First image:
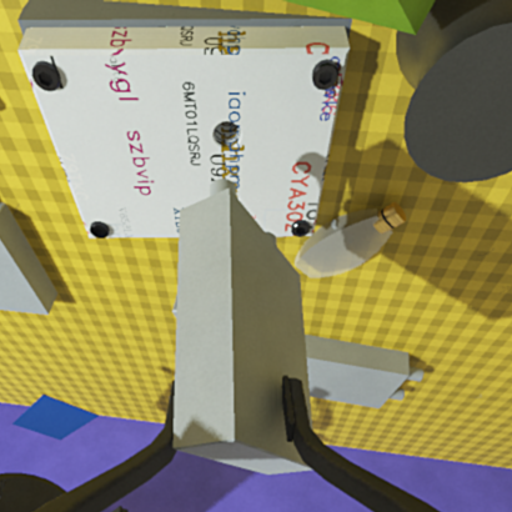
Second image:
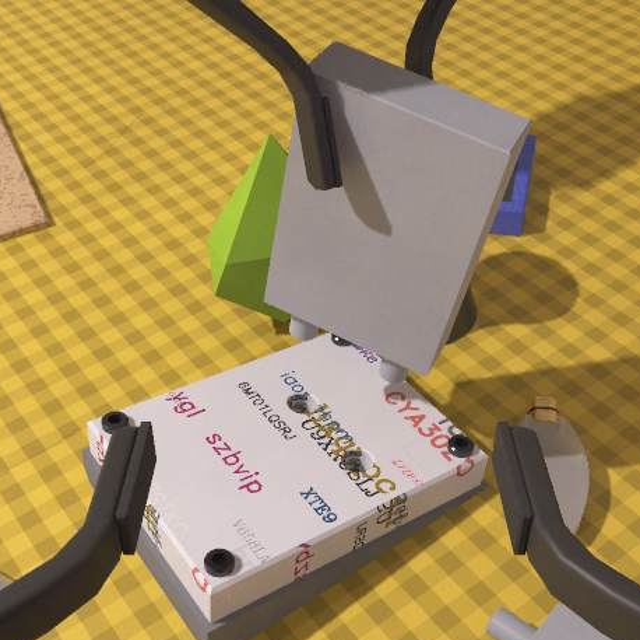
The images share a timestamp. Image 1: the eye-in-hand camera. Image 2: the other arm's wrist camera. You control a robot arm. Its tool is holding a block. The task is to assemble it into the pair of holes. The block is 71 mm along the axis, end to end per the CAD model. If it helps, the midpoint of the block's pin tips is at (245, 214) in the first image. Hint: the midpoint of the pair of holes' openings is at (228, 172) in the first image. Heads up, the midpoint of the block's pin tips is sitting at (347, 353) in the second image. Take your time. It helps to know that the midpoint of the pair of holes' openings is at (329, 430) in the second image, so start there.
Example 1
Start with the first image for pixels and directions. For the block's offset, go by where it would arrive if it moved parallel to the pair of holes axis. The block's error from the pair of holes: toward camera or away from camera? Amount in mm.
Toward camera, 2.8 mm.

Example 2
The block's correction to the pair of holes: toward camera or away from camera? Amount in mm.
Away from camera, 2.8 mm.

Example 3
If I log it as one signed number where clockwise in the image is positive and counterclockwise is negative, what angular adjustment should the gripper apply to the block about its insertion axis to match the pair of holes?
30°

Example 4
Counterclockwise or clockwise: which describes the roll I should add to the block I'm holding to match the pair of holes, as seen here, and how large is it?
Clockwise, 30°.

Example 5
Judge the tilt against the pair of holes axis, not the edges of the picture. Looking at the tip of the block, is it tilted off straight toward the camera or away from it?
Toward

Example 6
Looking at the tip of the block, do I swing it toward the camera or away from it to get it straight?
Away

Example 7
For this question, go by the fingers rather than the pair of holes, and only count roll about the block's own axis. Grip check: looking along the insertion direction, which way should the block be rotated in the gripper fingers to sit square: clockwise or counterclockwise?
Clockwise

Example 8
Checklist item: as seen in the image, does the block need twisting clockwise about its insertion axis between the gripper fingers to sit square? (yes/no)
Yes

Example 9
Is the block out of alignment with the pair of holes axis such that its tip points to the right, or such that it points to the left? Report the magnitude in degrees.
left, 1°

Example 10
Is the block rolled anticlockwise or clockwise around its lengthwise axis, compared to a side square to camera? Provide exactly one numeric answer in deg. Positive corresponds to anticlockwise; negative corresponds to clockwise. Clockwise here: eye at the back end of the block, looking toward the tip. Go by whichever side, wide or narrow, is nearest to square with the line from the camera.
28

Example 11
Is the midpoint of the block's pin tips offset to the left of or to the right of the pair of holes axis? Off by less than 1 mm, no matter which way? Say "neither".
right

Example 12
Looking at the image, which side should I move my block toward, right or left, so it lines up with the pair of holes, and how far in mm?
Left, 5.1 mm
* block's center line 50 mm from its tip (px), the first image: (251, 375)
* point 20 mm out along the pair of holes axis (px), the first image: (228, 216)
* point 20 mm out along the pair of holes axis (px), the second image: (336, 372)
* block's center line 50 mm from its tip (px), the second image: (392, 186)
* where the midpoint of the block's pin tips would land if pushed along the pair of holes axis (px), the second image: (338, 417)
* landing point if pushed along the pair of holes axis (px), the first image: (244, 164)

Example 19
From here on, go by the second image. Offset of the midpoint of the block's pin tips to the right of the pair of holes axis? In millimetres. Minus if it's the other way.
2.0

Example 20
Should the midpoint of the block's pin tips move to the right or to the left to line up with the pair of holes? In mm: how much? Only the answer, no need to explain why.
left, 2.0 mm
